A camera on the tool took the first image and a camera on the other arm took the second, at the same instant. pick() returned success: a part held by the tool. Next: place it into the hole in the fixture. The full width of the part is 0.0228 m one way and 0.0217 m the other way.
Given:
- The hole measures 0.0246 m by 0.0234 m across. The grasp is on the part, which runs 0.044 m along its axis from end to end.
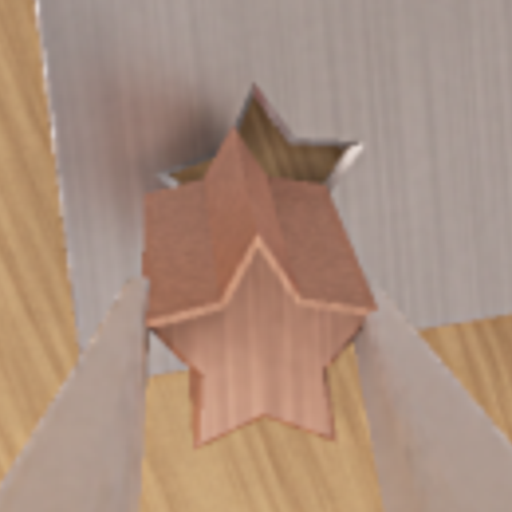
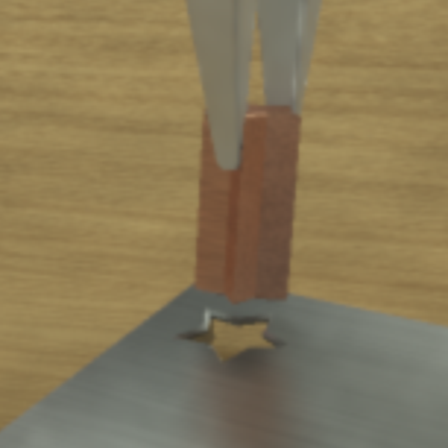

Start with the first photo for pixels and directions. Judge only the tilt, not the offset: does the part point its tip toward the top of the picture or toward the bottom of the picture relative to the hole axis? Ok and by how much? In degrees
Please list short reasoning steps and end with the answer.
Tip at x=236, y=217
30 mm back along its center line: x=252, y=302
If it were straight, that would be at x=294, y=294
The difference has a component of 6.2 px toward the bottom of the picture
At about 9.12 px/mm, that's 6.2 / 9.12 = 0.7 mm
Its tail end leans asin(0.7 / 30) = 1° that way, so its tip points toward the top of the picture
So: Up, 1 degree

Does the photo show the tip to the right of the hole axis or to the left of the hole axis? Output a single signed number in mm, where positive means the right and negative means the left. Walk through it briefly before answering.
Tip at x=236, y=217, hole at x=264, y=192
Gap along the axis ≈ 8.7 mm
Pushed straight in, it lands at x=222, y=199
Its miss has a component of 42.2 px to the left
Scale that way ≈ 7.48 px/mm
Offset = 42.2 / 7.48 = 5.6 mm
So: -5.6

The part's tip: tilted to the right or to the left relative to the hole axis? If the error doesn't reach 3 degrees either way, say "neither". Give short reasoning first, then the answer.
Tip at x=236, y=217
30 mm back along its center line: x=252, y=302
If it were straight, that would be at x=294, y=294
The difference has a component of 41.4 px to the left
At about 9.28 px/mm, that's 41.4 / 9.28 = 4.5 mm
Its tail end leans asin(4.5 / 30) = 9° that way, so its tip points to the right
So: Right
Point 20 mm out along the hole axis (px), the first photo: x=302, y=235
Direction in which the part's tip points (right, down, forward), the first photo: [-0.03, -0.18, 0.98]
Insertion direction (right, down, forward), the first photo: [-0.18, -0.16, 0.97]
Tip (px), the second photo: x=243, y=291
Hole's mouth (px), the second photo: x=233, y=332
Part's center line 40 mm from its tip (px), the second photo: x=254, y=126
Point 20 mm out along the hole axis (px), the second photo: x=232, y=256
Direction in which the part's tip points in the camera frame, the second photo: [-0.06, 0.95, 0.29]
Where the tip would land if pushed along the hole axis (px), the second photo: x=243, y=323

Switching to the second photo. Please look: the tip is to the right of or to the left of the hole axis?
Right

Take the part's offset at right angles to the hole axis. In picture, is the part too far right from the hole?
Yes
